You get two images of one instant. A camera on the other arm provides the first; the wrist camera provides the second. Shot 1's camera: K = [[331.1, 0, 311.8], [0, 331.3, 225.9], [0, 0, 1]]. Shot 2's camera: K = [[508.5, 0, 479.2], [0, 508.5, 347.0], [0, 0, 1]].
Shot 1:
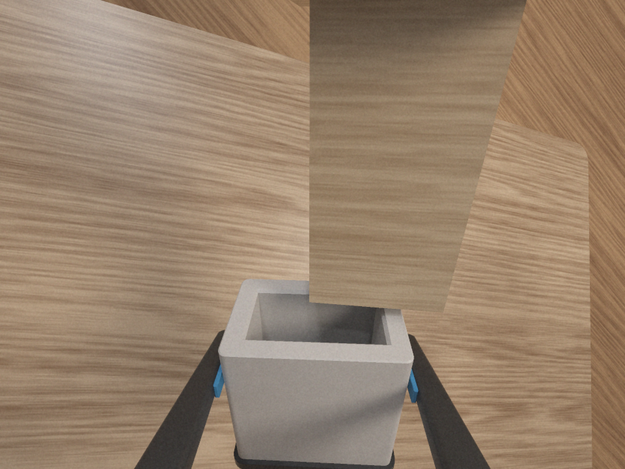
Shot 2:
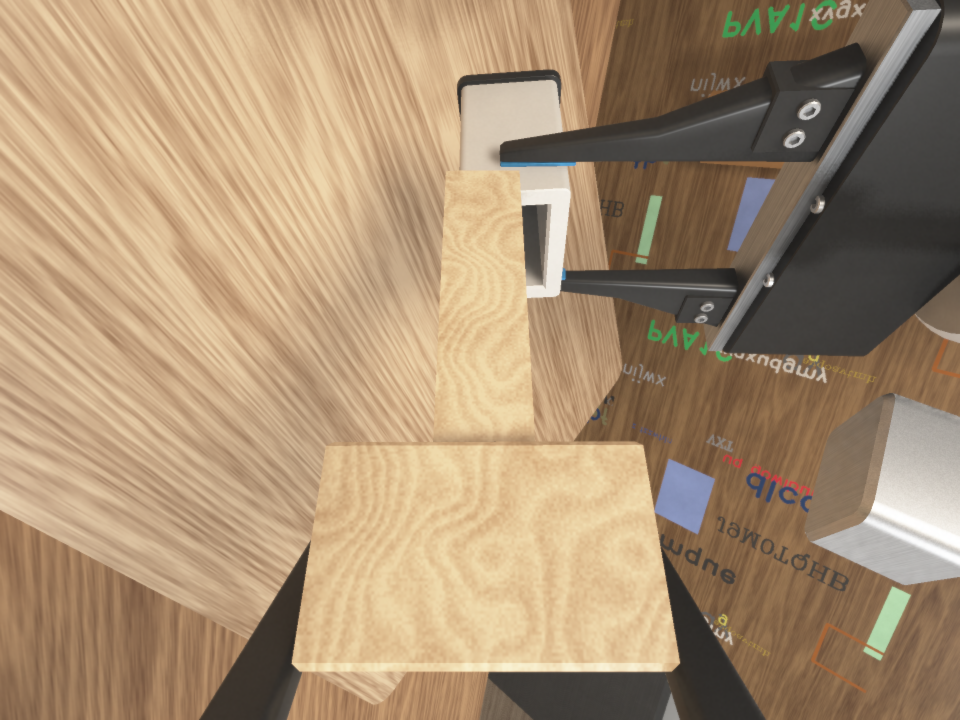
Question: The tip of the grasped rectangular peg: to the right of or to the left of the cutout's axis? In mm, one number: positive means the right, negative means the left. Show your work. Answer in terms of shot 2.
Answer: Leading end at (482, 223), cutout at (515, 252)
Gap along the axis ≈ 3.6 mm
Pushed straight in, it lands at (482, 214)
Its miss has a component of 31.2 px to the left
Scale that way ≈ 3.24 px/mm
Offset = 31.2 / 3.24 = 9.6 mm
So: -9.6
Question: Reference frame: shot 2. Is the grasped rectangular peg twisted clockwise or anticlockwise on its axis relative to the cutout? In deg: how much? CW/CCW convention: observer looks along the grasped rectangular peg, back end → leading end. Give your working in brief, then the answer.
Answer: Across its leading end, its midline runs from (450, 223) to (515, 223)
Matched to the cutout, that would run from (450, 225) to (515, 221)
So it's rolled about 4° clockwise
So: clockwise, 4°
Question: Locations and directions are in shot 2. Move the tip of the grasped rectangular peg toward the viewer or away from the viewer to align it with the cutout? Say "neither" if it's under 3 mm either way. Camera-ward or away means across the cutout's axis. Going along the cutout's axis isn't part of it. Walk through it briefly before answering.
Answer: Shot 2: leading end at (482, 223), cutout at (515, 252)
Shot 1: leading end at (373, 286), cutout at (316, 314)
Let g be the gap along the axis, d the offset away from shot 2's camera, and s the offset to the right in shot 2
s ≈ -9.6 mm
In shot 2 it looks -8.8 mm out along the axis: 0.76 g + 0.65 d + 0.02 s = -8.8
In shot 1 it looks 17.7 mm across the axis (right is positive): -1.0 d - 0.04 s = 17.7
Solving: g = 3.5 mm, d = -17.3 mm
So: away
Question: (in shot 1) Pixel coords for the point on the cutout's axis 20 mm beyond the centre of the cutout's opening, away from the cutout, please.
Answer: (317, 258)
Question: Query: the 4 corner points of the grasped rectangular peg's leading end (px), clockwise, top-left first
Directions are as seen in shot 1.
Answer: (315, 264), (429, 272), (443, 312), (309, 302)
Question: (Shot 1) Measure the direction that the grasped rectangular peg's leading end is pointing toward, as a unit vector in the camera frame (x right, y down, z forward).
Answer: [0.00, 0.87, 0.49]
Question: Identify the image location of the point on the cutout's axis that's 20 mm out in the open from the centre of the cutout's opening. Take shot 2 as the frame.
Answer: (517, 303)
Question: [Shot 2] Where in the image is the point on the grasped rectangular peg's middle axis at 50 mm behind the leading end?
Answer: (483, 377)
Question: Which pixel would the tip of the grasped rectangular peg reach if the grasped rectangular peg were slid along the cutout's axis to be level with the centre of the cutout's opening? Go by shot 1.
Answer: (372, 294)
